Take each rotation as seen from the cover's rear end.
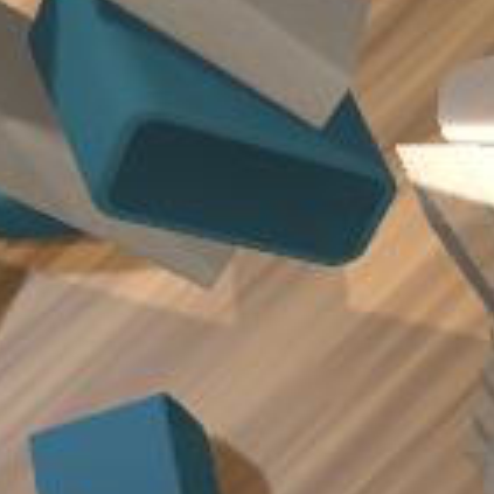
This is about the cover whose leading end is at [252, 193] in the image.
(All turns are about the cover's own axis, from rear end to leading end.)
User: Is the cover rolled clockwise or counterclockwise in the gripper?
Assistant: clockwise
